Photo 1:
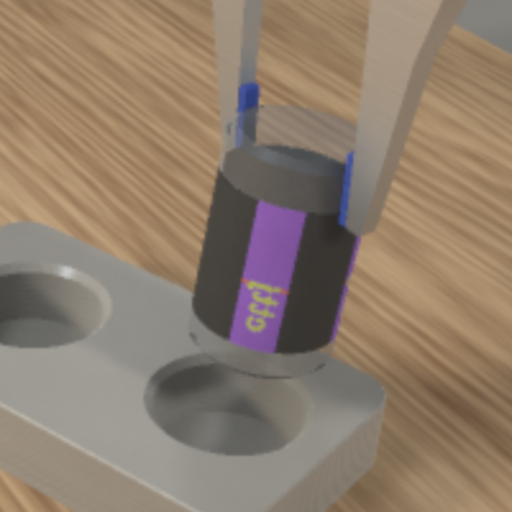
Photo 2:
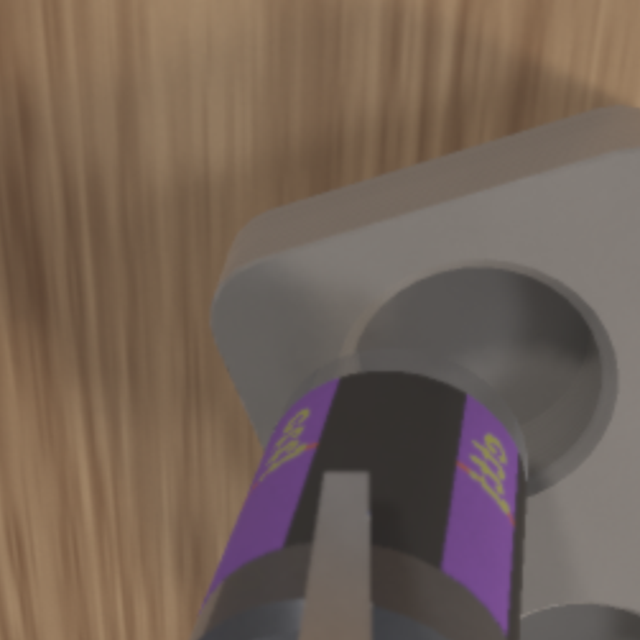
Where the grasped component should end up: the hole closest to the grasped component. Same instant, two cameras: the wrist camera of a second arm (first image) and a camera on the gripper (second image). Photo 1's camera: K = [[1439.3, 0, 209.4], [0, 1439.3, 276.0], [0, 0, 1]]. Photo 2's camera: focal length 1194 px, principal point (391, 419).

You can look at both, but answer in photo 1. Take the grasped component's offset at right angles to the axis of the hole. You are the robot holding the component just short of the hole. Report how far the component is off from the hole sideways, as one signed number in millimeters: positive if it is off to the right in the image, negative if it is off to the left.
+5.0 mm
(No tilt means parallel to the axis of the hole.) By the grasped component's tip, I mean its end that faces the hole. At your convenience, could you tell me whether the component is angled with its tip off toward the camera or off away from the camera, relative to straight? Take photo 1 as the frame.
Toward
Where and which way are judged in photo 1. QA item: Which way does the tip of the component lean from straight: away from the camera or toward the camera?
The tip leans 4° toward the camera.
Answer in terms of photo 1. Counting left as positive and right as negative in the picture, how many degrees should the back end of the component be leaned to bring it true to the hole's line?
5°
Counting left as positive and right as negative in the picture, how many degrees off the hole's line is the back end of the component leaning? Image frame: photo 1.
-5°
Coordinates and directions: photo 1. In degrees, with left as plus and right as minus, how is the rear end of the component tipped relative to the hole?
-5°
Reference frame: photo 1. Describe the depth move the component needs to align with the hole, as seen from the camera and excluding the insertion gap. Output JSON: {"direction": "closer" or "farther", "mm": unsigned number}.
{"direction": "closer", "mm": 9.8}
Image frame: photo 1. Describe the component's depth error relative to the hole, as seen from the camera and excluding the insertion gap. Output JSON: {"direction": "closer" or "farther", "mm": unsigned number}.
{"direction": "farther", "mm": 9.8}
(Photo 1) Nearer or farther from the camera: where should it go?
nearer
